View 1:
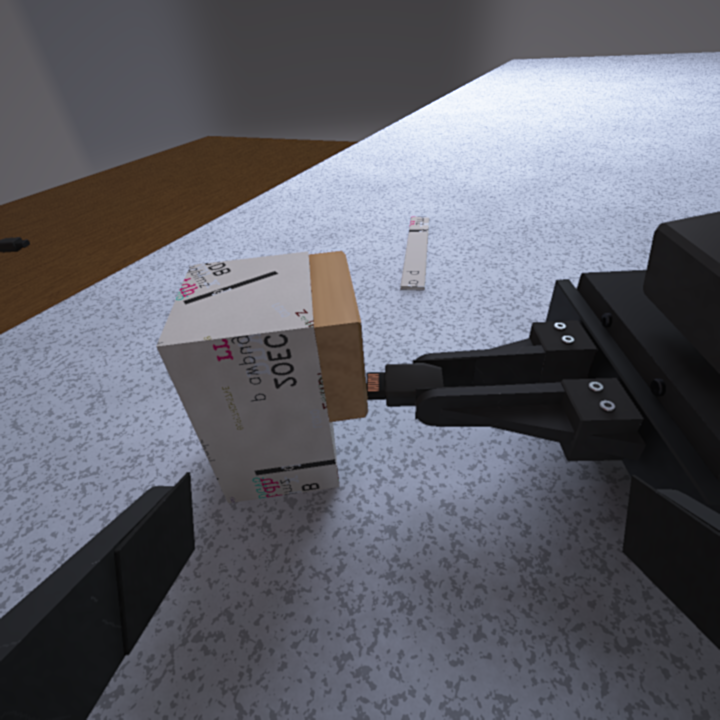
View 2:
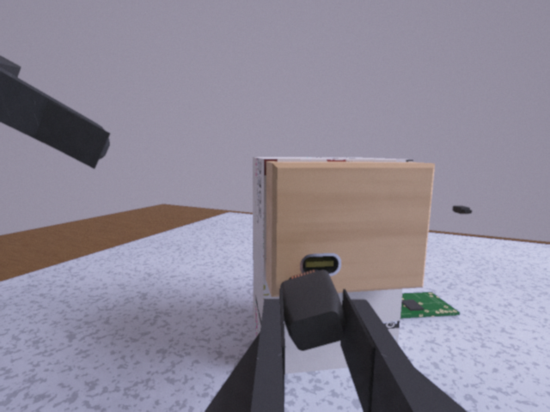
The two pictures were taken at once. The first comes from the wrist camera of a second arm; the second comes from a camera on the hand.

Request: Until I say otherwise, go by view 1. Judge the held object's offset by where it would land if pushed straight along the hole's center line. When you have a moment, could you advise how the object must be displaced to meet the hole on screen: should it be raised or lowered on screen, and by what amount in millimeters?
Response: Raised, 6.1 mm
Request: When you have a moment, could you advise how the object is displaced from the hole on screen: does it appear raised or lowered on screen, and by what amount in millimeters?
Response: Lowered, 6.1 mm
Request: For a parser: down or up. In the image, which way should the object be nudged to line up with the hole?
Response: up
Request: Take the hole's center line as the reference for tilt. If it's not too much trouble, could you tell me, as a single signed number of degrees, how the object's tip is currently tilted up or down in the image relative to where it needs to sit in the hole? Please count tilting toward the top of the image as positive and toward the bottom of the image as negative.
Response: +6°
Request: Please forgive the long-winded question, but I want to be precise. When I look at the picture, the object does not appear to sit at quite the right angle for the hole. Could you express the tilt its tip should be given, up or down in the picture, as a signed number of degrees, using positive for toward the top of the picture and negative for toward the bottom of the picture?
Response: -6°
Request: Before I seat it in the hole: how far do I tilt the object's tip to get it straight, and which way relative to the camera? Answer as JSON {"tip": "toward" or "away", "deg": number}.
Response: {"tip": "toward", "deg": 6}
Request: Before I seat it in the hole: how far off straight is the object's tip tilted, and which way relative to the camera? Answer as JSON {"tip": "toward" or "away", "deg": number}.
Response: {"tip": "away", "deg": 6}
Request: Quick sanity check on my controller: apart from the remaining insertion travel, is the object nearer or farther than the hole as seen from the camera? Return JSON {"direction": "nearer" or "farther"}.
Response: {"direction": "nearer"}
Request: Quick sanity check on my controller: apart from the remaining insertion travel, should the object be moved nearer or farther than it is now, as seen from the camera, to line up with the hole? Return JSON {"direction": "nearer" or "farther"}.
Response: {"direction": "farther"}
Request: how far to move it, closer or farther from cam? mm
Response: farther, 0.9 mm
